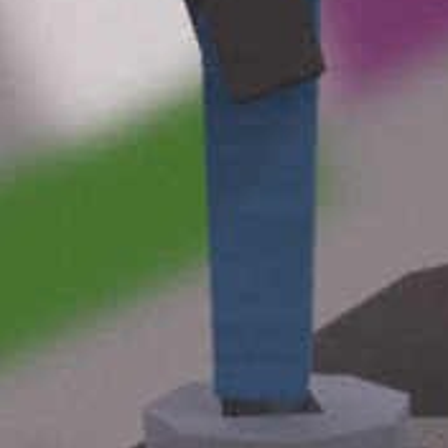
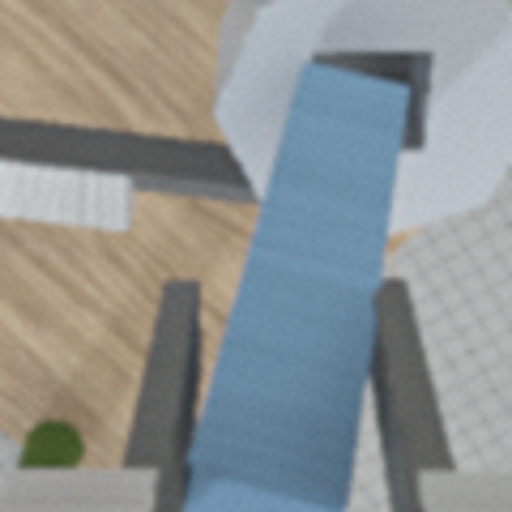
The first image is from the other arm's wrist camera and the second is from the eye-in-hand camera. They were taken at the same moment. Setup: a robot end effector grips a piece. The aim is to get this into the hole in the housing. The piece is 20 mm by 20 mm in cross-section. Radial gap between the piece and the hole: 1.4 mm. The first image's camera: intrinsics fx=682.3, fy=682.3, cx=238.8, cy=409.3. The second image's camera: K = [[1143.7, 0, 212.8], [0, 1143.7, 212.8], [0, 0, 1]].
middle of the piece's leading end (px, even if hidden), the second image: (344, 114)
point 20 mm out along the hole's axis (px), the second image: (376, 162)
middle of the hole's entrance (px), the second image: (369, 103)
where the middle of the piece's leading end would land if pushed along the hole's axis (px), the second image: (343, 98)
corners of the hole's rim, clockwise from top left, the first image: (219, 393), (309, 389), (324, 412), (222, 417)
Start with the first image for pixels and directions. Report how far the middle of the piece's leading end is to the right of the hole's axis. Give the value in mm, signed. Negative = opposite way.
-1
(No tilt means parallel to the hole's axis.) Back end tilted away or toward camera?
toward
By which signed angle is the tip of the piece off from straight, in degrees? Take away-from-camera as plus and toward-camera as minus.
+9°
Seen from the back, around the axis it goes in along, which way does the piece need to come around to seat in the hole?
Counterclockwise
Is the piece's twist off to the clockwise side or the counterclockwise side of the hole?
clockwise
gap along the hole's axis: 6 mm
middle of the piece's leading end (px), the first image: (265, 383)
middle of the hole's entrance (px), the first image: (268, 402)
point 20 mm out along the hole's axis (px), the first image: (266, 318)
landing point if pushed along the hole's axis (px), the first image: (266, 408)
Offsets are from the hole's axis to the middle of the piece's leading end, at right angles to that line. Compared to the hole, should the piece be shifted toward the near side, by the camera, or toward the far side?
Toward the far side, 5 mm.
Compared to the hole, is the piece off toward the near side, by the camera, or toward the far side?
Toward the near side, 5 mm.
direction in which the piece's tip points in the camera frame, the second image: [0.21, -0.61, 0.77]
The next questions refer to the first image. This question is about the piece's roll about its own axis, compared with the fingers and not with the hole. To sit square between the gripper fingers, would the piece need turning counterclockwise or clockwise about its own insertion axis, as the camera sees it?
Counterclockwise
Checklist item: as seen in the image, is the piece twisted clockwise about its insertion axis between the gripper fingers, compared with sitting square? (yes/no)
Yes
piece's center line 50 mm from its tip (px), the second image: (306, 287)
